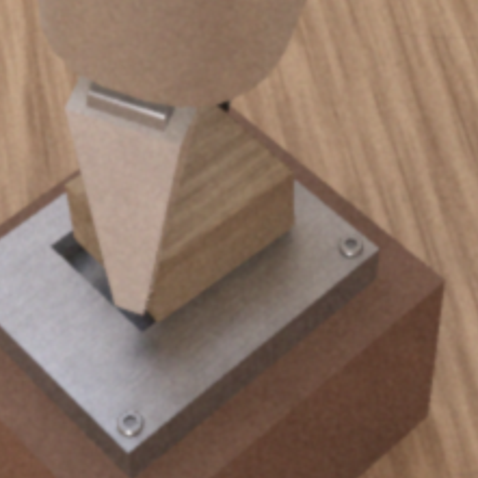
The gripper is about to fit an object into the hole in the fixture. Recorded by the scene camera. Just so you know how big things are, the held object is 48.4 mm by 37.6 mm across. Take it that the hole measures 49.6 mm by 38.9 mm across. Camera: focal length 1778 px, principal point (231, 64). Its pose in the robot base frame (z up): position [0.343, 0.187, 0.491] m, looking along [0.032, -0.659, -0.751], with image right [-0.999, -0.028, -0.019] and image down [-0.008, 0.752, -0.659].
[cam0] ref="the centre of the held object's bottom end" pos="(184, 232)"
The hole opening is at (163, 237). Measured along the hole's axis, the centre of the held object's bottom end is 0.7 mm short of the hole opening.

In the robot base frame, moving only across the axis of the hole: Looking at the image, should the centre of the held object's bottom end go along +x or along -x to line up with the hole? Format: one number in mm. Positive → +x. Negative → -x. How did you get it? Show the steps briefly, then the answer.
Move right ≈ -5.9 mm, along [-0.99, -0.11, 0.00]
Move to the far side ≈ -0.4 mm, along [0.11, -0.99, 0.00]
x: -5.9 × -0.99 + -0.4 × 0.11 = 5.8 mm
Answer: 5.8
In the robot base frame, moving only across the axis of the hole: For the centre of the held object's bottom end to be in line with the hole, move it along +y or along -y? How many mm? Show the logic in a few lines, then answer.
Move right ≈ -5.9 mm, along [-0.99, -0.11, 0.00]
Move to the far side ≈ -0.4 mm, along [0.11, -0.99, 0.00]
y: -5.9 × -0.11 + -0.4 × -0.99 = 1.0 mm
Answer: 1.0 mm +y
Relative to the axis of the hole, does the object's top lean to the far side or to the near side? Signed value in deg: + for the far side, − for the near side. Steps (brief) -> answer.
If it were straight, the object would be seen about 36° from end-on
It's seen about 37° from end-on
Its top leans 37 - 36 = 1° to the far side, so its bottom points to the near side
Answer: 1
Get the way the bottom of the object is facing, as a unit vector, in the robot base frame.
[-0.02, 0.01, -1.00]
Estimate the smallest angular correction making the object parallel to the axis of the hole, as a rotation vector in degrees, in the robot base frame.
[-1, -1, 0]
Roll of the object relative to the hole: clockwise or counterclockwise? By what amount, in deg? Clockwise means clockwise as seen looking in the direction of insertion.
3° clockwise
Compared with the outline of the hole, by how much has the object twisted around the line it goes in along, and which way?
Clockwise, 3°.
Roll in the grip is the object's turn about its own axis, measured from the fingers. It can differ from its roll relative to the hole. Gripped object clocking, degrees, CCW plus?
-31°
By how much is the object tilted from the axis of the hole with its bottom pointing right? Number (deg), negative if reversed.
1
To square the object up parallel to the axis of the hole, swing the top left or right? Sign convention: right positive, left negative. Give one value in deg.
1
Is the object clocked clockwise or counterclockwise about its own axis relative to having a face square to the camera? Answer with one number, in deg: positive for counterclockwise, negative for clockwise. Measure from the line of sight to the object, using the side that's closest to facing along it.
35
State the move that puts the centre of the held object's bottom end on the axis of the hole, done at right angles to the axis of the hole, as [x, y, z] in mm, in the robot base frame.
[5.8, 1.1, 0.0]
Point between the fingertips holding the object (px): (177, 198)
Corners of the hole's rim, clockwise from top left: (49, 246), (183, 149), (276, 228), (142, 332)
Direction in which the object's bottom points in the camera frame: [0.04, 0.67, 0.74]
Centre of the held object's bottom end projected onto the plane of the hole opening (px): (184, 234)
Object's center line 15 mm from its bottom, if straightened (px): (182, 200)
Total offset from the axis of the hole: 5.9 mm
